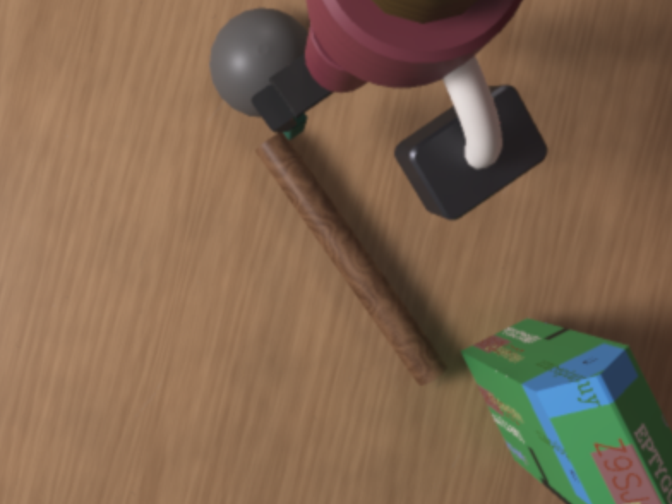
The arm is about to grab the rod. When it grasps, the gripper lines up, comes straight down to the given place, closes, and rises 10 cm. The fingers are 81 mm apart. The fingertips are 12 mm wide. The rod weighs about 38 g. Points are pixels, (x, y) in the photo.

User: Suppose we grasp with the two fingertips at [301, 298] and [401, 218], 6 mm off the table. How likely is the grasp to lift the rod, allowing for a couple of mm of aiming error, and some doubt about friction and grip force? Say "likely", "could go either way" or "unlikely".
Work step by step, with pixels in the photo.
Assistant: Way in: clear.
The fingers overlap it by 15 mm from their tips.
Width at the pads: 21 mm
Once gripped, the pads press on it head-on.
Weight: about 38 g
Center of mass: [350, 257], 1 mm horizontally from the middle of where it's gripped
The pads can hold that.
Answer: likely
